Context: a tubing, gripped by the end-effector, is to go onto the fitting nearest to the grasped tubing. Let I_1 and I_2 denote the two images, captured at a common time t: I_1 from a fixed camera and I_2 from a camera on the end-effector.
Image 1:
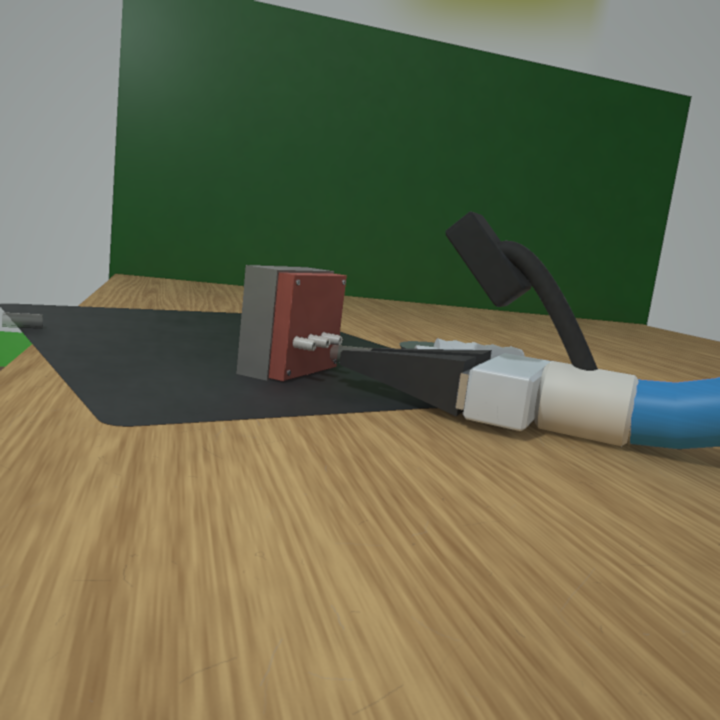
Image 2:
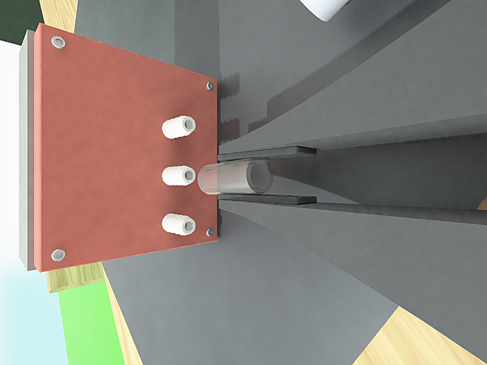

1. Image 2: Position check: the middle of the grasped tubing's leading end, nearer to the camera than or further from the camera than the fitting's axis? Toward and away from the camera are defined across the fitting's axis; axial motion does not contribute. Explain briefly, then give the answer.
Image 2: leading end at (210, 179), fitting at (188, 175)
Image 1: leading end at (333, 353), fitting at (327, 343)
Let g be the gap along the axis, d the offset away from image 2's camera, and s the offset downward in image 2
s ≈ 2.0 mm
In image 2 it looks 8.9 mm out along the axis: 0.54 g + 0.84 d - 0.01 s = 8.9
In image 1 it looks 5.5 mm out along the axis: 0.9 g + 0.09 d - 0.43 s = 5.5
Solving: g = 6.4 mm, d = 6.5 mm
=> Further

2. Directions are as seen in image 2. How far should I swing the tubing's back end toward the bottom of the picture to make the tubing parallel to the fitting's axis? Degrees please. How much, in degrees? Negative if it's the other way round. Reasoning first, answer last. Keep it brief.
Leading end at (210, 179)
30 mm back along its center line: (256, 175)
If it were straight, that would be at (261, 179)
The difference has a component of 3.8 px toward the top of the picture
At about 2.85 px/mm, that's 3.8 / 2.85 = 1.3 mm
Its back end leans asin(1.3 / 30) = 2° that way, so its leading end points toward the bottom of the picture
=> 2

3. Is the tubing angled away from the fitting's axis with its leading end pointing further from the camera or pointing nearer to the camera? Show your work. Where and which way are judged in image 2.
Leading end at (210, 179)
30 mm back along its center line: (256, 175)
If it were straight, that would be at (261, 179)
The difference has a component of 4.5 px nearer to the camera
At about 1.96 px/mm, that's 4.5 / 1.96 = 2.3 mm
Its back end leans asin(2.3 / 30) = 4° that way, so its leading end points further from the camera
=> Further

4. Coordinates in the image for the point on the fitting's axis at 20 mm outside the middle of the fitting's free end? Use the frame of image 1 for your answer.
(351, 347)

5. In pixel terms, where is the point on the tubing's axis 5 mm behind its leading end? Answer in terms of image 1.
(339, 353)

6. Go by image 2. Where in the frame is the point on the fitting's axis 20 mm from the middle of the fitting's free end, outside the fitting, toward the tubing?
(218, 174)

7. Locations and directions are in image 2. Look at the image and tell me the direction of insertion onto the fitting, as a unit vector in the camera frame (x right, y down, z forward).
[-0.69, 0.00, 0.72]

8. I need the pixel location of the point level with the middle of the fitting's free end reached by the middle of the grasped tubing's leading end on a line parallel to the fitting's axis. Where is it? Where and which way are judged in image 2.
(201, 179)

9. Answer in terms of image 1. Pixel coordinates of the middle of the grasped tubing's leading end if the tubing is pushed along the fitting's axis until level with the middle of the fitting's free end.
(325, 351)

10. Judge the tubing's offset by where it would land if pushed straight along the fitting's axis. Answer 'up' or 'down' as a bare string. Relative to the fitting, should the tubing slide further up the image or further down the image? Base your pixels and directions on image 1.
up

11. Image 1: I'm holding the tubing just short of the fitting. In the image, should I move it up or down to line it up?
up
